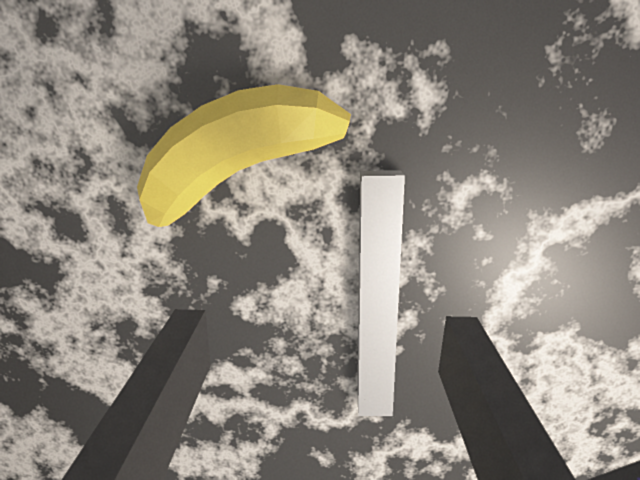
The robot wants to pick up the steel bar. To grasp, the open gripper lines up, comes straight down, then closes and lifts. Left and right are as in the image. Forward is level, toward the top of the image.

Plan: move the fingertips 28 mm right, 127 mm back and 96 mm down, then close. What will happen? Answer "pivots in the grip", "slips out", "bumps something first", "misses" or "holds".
misses

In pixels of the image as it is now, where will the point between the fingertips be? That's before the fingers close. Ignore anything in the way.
[371, 424]

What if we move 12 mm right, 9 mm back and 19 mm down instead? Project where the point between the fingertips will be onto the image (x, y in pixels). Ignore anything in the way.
[357, 329]

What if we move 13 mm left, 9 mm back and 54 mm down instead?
[296, 285]
